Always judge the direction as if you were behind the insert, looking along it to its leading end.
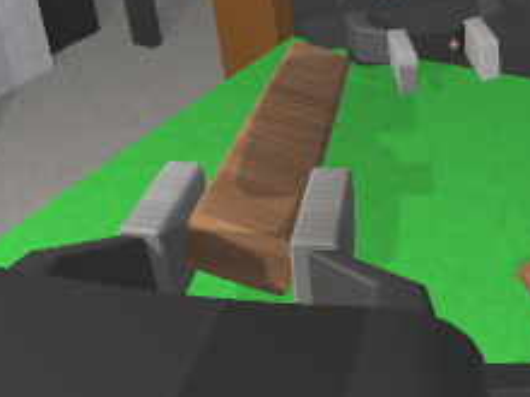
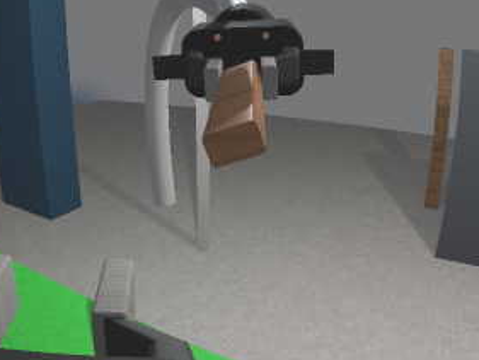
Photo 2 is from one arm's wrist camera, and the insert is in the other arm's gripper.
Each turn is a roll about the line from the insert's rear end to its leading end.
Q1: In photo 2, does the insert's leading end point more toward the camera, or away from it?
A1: toward
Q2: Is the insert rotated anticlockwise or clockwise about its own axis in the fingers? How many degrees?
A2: 17° clockwise
